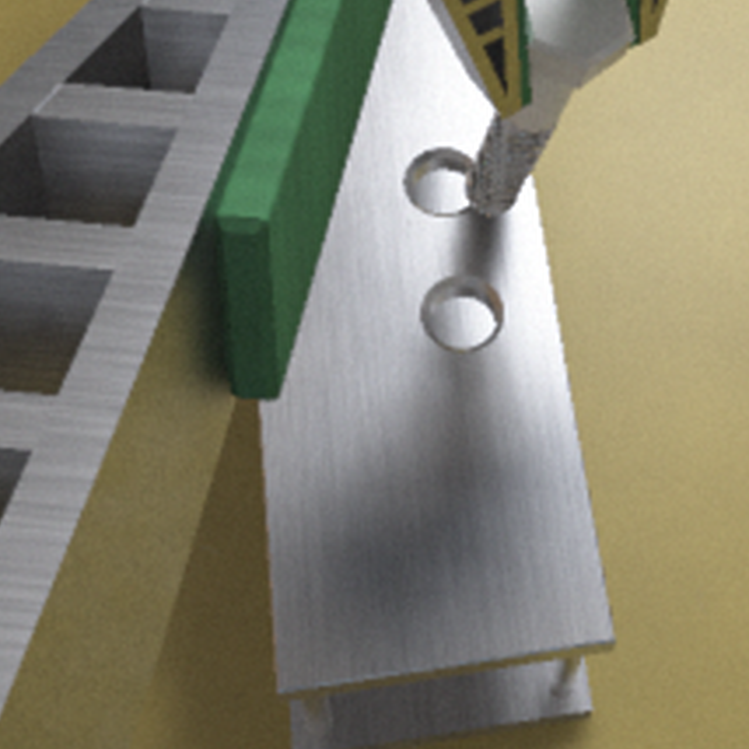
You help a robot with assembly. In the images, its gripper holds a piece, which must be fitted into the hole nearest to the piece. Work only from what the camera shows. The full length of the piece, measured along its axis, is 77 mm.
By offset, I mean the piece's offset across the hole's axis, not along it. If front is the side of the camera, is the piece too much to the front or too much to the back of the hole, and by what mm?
Too much to the front, 2.0 mm.

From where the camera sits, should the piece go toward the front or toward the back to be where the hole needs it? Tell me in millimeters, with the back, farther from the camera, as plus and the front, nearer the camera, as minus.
+2.0 mm

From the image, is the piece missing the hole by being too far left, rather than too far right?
No

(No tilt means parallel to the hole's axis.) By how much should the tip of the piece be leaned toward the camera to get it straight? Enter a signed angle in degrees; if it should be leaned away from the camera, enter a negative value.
6°

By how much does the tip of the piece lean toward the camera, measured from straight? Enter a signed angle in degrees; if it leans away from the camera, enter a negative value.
-6°

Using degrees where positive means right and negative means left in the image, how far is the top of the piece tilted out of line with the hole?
9°

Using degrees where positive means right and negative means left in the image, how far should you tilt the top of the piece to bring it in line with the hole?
-9°

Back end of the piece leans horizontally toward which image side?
Right
